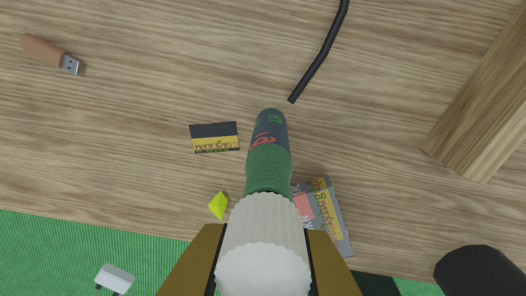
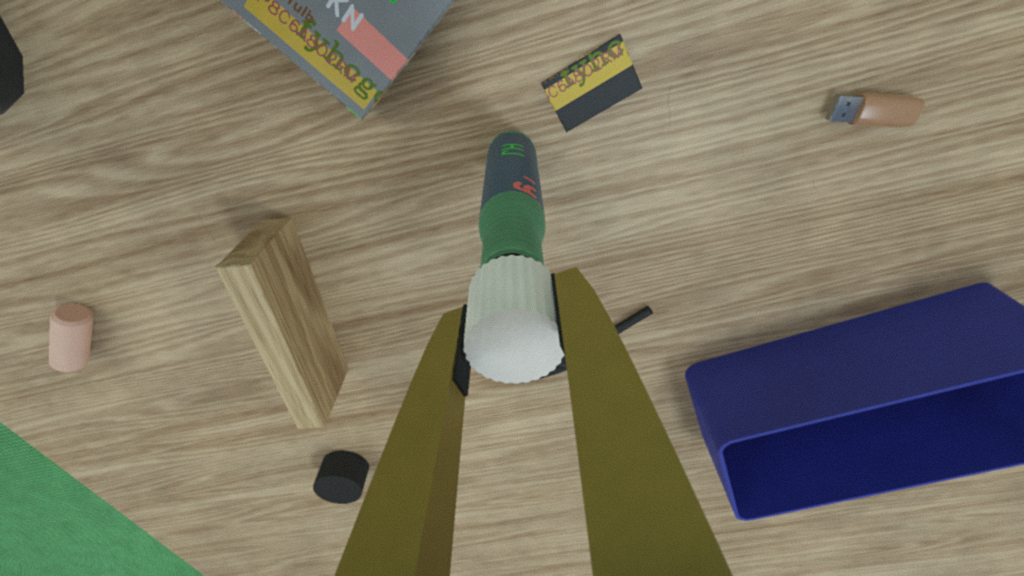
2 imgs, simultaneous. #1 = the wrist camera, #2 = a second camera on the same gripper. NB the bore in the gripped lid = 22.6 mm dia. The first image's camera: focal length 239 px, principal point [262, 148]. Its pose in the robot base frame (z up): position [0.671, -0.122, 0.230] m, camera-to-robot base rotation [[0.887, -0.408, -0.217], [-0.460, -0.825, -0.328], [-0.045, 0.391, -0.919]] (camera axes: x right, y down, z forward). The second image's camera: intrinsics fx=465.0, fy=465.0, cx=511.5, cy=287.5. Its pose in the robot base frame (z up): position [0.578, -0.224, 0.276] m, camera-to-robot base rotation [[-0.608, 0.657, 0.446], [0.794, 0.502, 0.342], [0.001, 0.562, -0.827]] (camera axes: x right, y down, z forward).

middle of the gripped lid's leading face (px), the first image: [265, 223]
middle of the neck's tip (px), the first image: [266, 208]
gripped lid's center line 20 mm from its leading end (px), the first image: [263, 267]
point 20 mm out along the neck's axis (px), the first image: [264, 246]
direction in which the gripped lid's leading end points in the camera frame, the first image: [0.04, -0.35, 0.93]
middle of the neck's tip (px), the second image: [512, 276]
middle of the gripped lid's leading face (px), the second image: [513, 292]
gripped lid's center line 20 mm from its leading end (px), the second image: [514, 336]
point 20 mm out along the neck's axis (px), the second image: [512, 314]
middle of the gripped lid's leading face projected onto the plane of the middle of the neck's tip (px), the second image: [513, 276]
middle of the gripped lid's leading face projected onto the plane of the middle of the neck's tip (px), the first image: [266, 208]
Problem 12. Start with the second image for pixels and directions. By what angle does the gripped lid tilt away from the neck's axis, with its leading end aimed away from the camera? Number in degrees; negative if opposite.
-2
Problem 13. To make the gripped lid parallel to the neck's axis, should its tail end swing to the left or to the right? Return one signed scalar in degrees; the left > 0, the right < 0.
1
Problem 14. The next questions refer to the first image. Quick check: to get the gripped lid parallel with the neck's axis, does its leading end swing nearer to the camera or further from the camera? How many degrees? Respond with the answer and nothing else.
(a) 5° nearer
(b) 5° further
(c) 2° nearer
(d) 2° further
c
